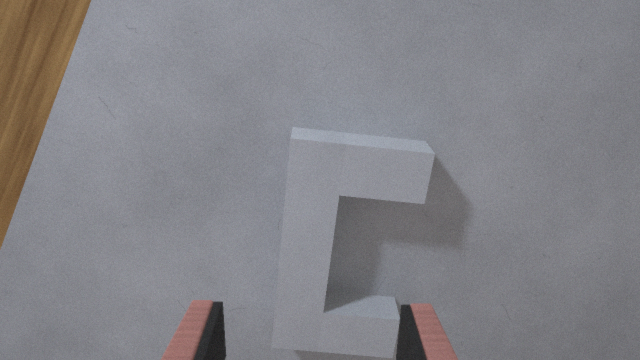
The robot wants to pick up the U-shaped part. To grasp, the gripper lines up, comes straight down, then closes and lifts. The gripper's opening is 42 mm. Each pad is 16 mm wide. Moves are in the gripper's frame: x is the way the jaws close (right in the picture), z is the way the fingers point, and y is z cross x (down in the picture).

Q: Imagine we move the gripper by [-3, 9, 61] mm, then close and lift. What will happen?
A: It's held firmly, and lifts cleanly.

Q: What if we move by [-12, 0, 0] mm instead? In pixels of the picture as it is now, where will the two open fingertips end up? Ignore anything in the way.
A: [173, 326] and [347, 328]

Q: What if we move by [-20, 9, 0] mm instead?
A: [145, 356] and [314, 359]
